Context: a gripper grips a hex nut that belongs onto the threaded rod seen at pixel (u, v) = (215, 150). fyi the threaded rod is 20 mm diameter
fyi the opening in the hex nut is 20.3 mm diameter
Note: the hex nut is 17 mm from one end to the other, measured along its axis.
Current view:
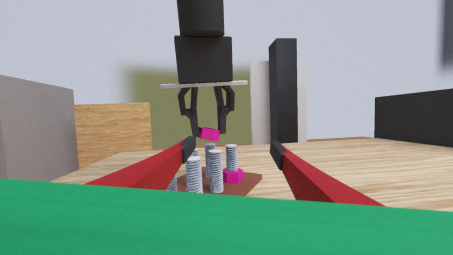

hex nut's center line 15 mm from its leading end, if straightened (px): (207, 129)
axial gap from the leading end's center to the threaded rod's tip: 13 mm
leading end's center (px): (207, 138)
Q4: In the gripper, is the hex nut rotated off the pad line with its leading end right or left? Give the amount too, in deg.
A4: left, 16°
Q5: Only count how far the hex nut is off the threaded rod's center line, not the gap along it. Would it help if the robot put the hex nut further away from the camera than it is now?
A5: No
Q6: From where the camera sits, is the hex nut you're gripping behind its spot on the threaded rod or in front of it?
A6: Behind
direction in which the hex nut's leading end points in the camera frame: [-0.19, 0.98, 0.06]
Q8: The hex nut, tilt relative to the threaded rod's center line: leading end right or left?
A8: left
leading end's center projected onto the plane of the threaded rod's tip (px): (208, 146)
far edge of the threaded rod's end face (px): (214, 149)
